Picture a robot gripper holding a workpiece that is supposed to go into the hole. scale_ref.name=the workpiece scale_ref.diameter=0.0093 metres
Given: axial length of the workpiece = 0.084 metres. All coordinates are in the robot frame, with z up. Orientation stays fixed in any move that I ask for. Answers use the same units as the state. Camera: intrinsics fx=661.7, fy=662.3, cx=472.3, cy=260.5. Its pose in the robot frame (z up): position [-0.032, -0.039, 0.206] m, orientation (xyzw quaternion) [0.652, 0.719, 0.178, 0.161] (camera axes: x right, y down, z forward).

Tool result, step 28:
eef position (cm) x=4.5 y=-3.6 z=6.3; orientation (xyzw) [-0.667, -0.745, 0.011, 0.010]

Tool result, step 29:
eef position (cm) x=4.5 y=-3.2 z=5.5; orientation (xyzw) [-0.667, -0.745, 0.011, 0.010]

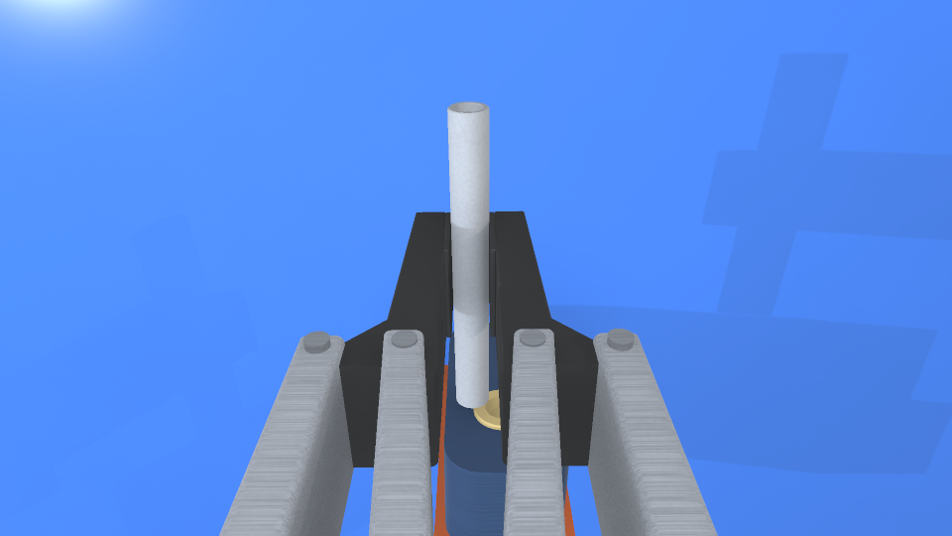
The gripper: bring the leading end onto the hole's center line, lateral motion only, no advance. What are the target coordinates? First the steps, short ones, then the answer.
Now at x=4.5 y=-3.2 z=5.5
Move by x=-0.1 y=0.8 z=0.2
x: 4.5 - 0.1 = 4.4
y: -3.2 + 0.8 = -2.4
z: 5.5 + 0.2 = 5.7
Final answer: x=4.4 y=-2.4 z=5.7
